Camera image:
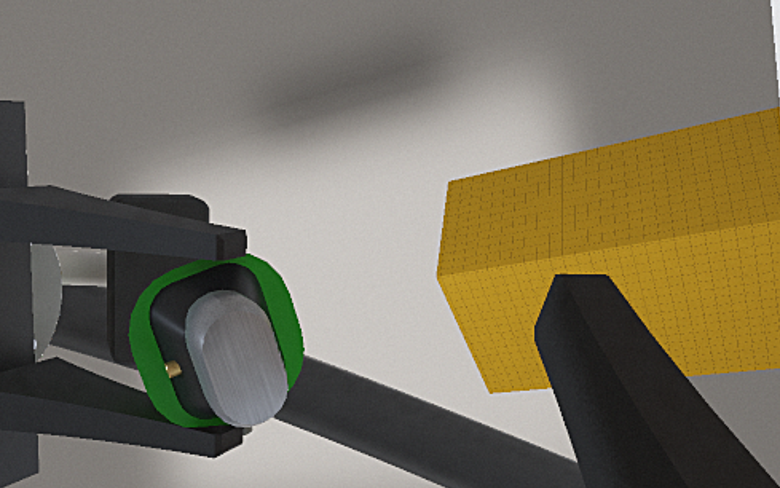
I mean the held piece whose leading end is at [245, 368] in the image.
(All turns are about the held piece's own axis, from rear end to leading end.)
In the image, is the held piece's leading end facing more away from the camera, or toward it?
toward
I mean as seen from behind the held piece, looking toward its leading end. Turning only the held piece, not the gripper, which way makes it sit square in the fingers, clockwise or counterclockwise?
counterclockwise
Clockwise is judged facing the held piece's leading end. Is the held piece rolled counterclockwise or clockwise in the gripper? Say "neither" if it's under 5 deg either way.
counterclockwise
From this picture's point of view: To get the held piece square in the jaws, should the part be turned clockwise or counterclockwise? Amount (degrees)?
clockwise, 19 deg
